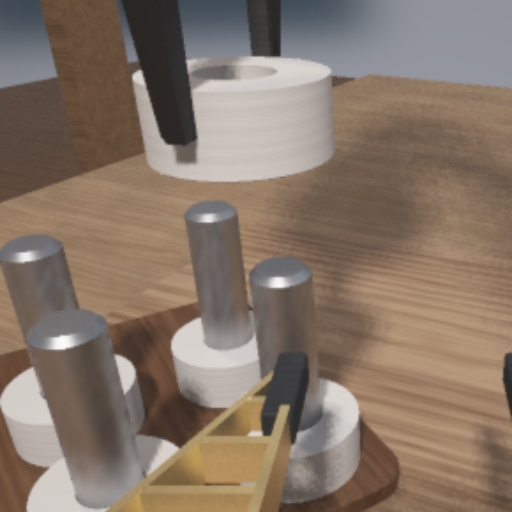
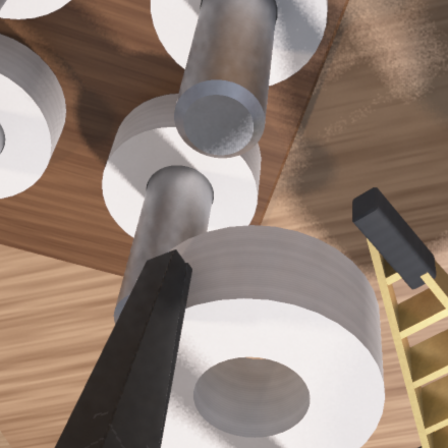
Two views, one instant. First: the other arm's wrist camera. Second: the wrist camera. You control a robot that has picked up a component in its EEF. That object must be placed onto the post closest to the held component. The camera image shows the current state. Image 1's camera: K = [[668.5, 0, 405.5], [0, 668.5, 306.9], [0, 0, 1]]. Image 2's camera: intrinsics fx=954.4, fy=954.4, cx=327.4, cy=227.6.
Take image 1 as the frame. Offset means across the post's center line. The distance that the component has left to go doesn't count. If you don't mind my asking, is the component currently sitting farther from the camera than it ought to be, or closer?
closer

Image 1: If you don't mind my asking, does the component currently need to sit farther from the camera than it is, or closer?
farther

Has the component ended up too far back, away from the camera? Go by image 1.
No

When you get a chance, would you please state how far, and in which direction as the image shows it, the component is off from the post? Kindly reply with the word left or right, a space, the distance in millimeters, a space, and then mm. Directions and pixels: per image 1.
left 6.0 mm
